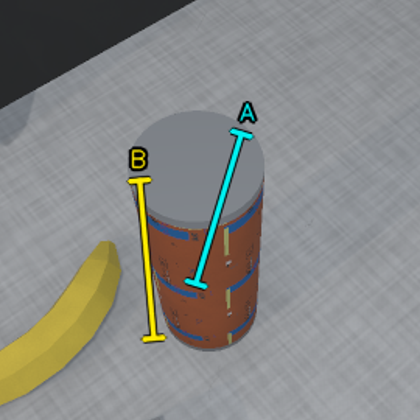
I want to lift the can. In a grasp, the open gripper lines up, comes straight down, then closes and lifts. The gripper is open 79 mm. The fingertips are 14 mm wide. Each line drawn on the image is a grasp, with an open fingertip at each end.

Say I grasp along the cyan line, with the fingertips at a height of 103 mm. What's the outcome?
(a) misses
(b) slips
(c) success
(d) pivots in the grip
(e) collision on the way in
c
